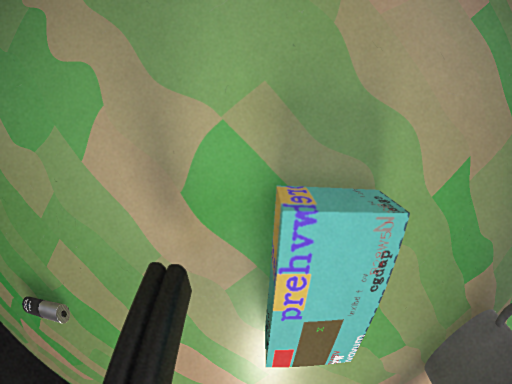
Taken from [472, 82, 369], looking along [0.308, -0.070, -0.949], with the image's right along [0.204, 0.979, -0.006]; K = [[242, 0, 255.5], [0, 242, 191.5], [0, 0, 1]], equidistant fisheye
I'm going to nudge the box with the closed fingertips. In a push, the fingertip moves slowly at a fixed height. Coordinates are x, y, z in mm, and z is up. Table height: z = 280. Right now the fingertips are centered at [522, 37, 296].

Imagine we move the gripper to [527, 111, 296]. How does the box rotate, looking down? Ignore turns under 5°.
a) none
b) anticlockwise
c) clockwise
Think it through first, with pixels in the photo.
The push goes from [171, 276] to [363, 252].
In the photo, it goes mostly right.
The center of mass is at [322, 290]. Projected to the push's height, it's at [324, 296].
The push's line passes above the center of mass.
Pushing right, above the center of mass, turns it clockwise.
Answer: c

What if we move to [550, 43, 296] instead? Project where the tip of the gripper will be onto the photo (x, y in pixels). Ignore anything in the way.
[206, 321]
